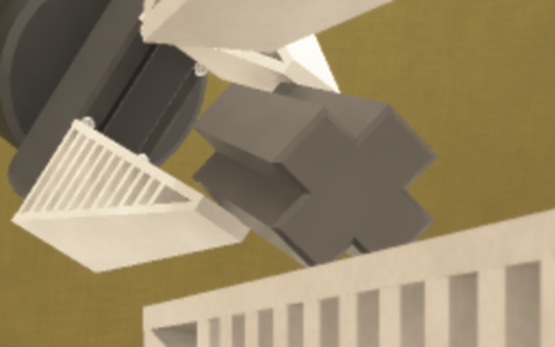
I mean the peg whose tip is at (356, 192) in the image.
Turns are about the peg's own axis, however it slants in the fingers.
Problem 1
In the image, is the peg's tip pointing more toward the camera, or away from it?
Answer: toward
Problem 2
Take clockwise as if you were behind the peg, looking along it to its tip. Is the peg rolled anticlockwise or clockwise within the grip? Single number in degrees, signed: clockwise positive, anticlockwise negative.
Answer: -10
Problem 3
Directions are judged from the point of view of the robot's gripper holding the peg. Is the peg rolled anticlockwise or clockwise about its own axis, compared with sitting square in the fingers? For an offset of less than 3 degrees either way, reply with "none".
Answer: anticlockwise
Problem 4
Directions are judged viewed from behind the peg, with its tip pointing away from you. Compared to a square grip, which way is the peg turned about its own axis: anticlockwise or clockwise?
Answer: anticlockwise
